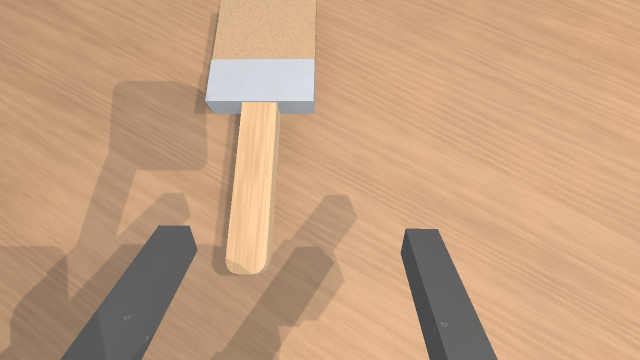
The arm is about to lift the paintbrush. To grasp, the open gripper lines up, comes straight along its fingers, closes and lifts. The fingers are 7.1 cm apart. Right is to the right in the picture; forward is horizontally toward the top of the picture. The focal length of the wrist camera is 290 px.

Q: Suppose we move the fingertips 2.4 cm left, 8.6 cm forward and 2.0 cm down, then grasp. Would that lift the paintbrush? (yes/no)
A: no

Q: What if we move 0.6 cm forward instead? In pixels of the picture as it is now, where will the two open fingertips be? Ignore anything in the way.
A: (197, 217) and (400, 220)

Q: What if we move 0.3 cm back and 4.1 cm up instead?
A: (108, 227) and (453, 232)

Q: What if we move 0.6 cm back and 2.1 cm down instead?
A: (215, 255) and (390, 258)

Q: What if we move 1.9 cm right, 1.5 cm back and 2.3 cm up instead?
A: (221, 283) and (505, 289)
